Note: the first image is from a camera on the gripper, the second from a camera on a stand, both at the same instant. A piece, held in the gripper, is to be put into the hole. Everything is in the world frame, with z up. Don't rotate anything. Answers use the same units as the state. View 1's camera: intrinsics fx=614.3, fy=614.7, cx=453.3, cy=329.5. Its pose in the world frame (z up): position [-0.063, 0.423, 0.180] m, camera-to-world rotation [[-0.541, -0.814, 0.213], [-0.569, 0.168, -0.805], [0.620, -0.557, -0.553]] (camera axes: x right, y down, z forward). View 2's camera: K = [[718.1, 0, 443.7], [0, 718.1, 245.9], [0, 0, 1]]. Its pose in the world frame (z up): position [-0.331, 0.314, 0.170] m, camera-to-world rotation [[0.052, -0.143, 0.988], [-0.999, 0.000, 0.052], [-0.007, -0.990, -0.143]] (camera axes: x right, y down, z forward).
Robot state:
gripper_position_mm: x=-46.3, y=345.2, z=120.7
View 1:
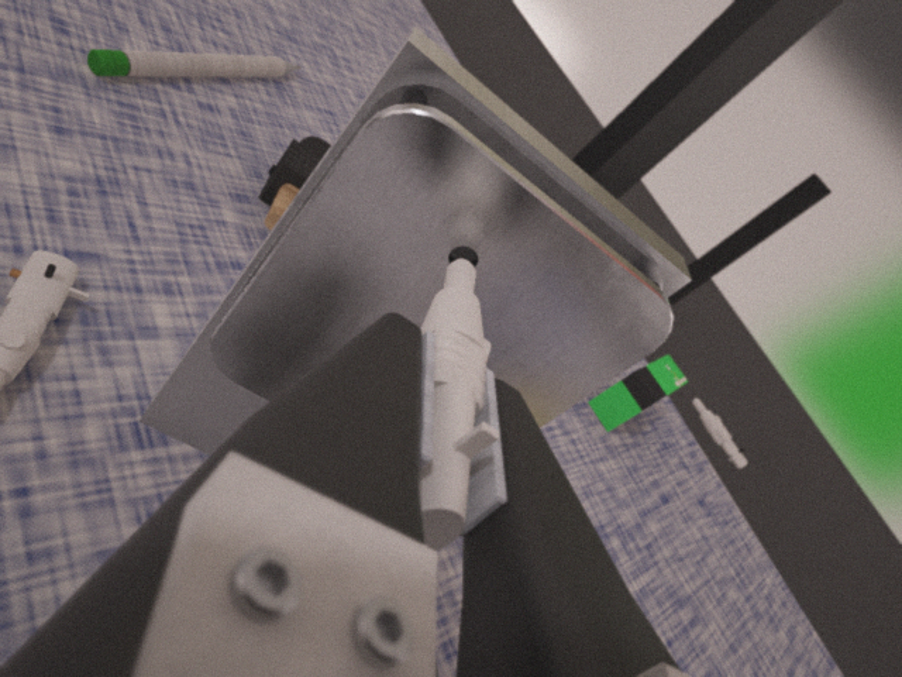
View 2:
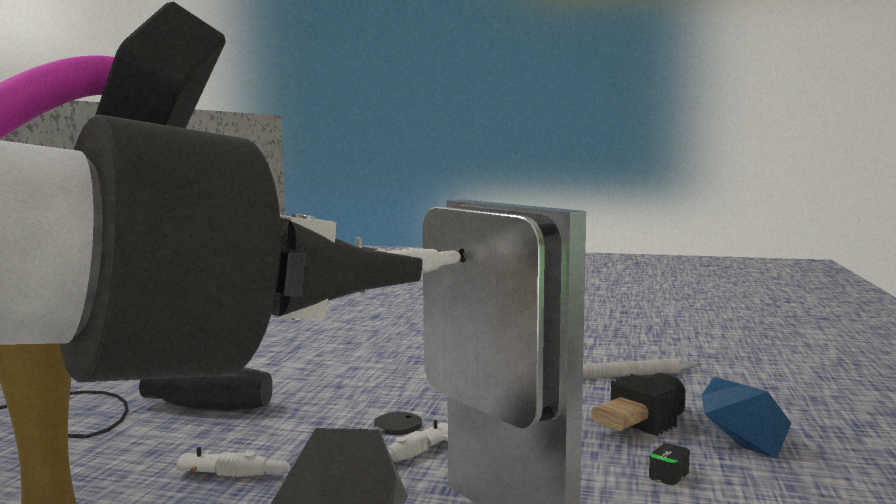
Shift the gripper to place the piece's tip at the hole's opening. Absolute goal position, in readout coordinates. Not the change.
x=-44.7, y=343.3, z=120.8
